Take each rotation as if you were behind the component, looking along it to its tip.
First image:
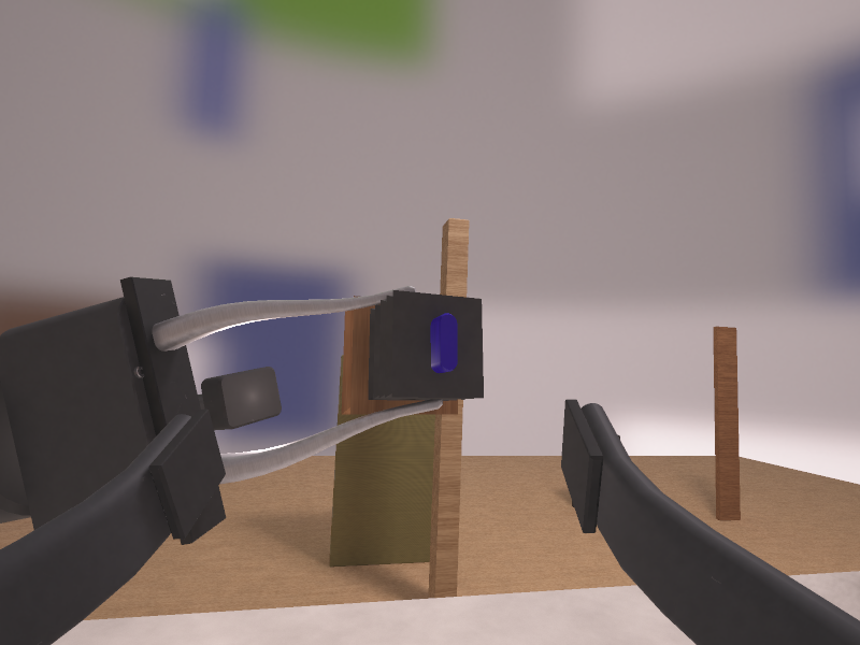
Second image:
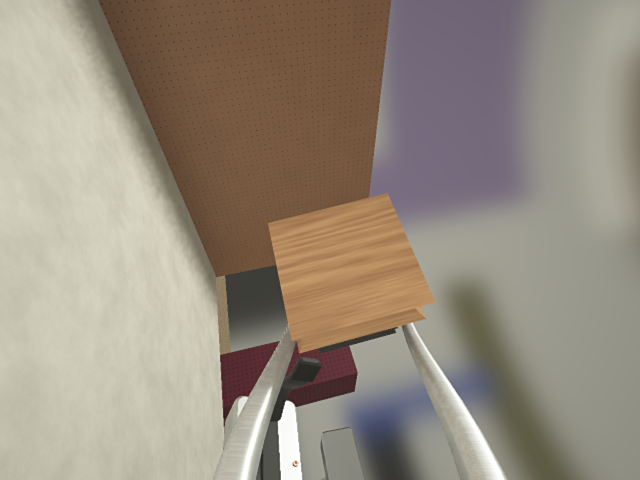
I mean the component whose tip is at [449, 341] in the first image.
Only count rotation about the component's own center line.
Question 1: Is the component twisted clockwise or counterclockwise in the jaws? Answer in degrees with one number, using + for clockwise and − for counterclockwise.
-16
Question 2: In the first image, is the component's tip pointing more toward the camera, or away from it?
toward
